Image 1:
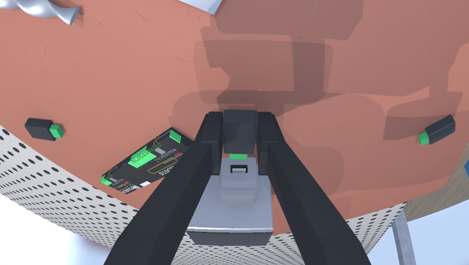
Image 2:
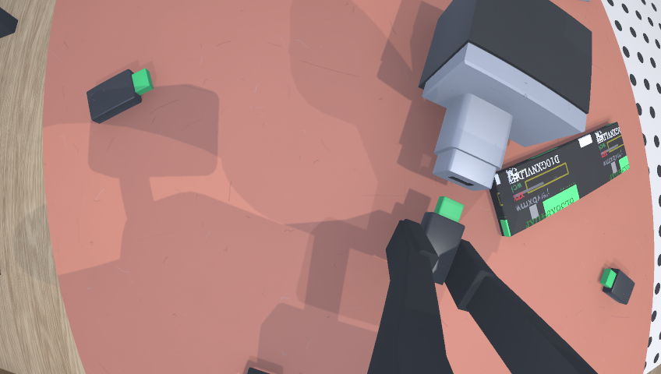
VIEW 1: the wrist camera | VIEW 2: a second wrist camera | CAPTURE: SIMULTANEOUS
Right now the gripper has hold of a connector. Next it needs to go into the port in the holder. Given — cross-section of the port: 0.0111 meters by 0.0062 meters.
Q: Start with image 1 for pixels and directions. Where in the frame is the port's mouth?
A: (239, 168)
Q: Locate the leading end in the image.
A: (238, 155)
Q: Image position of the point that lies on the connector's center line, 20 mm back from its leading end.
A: (239, 135)
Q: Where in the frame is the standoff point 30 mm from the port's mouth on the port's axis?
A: (239, 140)
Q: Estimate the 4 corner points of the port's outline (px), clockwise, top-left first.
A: (230, 164), (247, 164), (247, 173), (230, 173)
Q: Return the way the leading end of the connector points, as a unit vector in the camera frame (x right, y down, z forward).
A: [-0.02, 0.63, 0.78]
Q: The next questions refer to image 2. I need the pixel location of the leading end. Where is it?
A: (451, 200)
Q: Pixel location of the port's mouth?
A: (461, 181)
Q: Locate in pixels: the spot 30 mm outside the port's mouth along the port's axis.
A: (439, 247)
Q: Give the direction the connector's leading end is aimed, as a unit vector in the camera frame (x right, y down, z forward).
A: [0.37, -0.92, 0.08]
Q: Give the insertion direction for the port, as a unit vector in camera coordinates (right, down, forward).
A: [0.34, -0.94, 0.08]
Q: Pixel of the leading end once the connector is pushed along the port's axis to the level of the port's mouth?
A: (457, 182)
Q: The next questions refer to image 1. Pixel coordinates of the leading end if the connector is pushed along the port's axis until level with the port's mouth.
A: (238, 163)
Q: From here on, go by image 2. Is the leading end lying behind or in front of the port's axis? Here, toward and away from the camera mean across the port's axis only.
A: behind
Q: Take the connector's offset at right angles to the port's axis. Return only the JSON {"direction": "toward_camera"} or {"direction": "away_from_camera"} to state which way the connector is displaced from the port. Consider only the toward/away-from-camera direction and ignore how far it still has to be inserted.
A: {"direction": "away_from_camera"}
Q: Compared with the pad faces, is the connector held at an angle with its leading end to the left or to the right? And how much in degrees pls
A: right, 2°
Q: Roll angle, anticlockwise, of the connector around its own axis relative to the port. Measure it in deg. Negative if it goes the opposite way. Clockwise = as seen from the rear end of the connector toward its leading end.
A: -1
